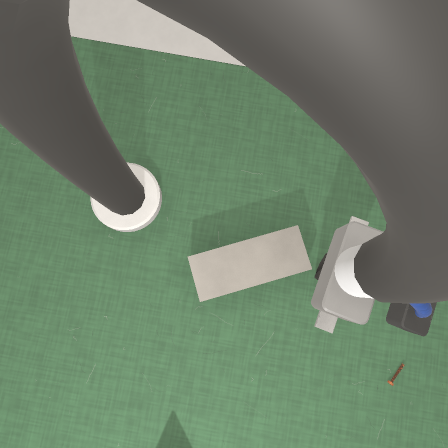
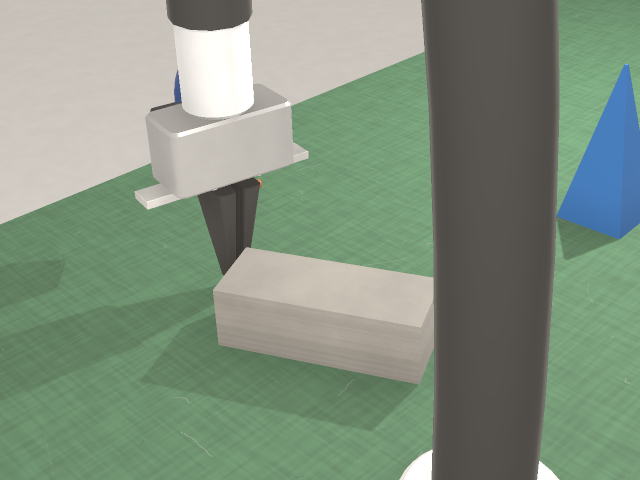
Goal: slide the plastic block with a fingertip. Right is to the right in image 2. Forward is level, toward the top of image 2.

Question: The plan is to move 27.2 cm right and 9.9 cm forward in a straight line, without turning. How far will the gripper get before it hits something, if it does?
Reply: About 25.2 cm
